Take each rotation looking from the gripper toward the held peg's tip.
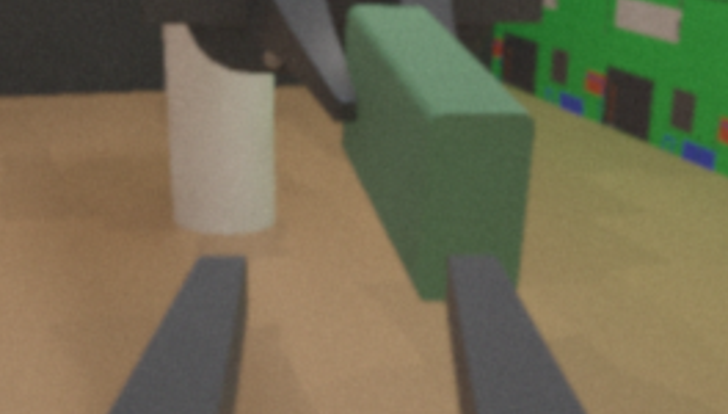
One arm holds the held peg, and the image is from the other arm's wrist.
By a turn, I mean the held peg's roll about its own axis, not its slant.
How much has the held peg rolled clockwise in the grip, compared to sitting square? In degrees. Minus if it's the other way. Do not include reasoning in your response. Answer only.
-1
